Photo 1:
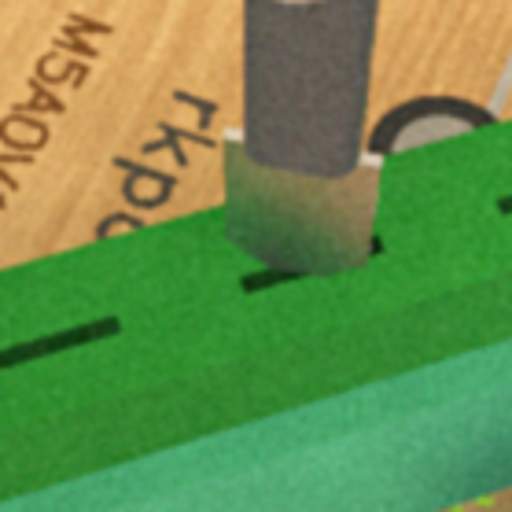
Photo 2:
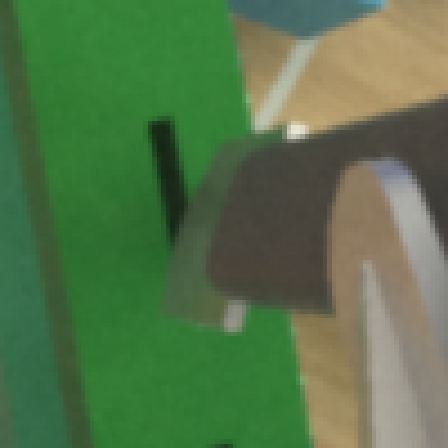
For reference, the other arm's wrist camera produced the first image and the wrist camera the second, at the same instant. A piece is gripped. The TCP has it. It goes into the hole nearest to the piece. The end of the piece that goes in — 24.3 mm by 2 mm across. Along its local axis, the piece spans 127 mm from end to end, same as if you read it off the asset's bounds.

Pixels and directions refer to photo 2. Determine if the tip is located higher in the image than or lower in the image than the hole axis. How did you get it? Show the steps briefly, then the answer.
Tip at [183, 231], hole at [176, 208]
Gap along the axis ≈ 0.3 mm
Pushed straight in, it lands at [182, 231]
Its miss has a component of 22.6 px down in the image
Scale that way ≈ 7.04 px/mm
Offset = 22.6 / 7.04 = 3.2 mm
Final answer: lower
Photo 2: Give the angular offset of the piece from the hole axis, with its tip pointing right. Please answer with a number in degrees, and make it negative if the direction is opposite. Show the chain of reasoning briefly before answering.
Tip at [183, 231]
50 mm back along its center line: [295, 225]
If it were straight, that would be at [289, 238]
The difference has a component of 7.0 px right
At about 9.27 px/mm, that's 7.0 / 9.27 = 0.8 mm
Its rear end leans asin(0.8 / 50) = 1° that way, so its tip points left
Final answer: -1
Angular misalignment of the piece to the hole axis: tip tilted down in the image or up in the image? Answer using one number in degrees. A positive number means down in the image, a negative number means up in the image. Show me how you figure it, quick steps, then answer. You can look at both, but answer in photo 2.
Tip at [183, 231]
50 mm back along its center line: [295, 225]
If it were straight, that would be at [289, 238]
The difference has a component of 12.3 px up in the image
At about 9.38 px/mm, that's 12.3 / 9.38 = 1.3 mm
Its rear end leans asin(1.3 / 50) = 1° that way, so its tip points down in the image
Final answer: 1
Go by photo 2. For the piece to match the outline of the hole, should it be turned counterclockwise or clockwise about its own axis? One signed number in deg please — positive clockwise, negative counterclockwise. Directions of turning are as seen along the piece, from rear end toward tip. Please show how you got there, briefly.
Across its tip, its midline runs from [172, 260] to [193, 201]
Matched to the hole, that would run from [188, 261] to [177, 200]
So it's rolled about 31° clockwise
Final answer: -31
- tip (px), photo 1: [295, 270]
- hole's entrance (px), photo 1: [312, 264]
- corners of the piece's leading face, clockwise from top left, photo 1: [271, 262], [321, 272], [320, 277], [269, 267]
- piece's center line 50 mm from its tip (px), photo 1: [305, 107]
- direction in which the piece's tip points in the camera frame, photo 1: [-0.05, 0.47, 0.88]
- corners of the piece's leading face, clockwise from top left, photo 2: [190, 200], [196, 202], [175, 261], [168, 259]
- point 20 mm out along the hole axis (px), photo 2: [211, 209]
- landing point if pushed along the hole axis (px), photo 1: [295, 270]
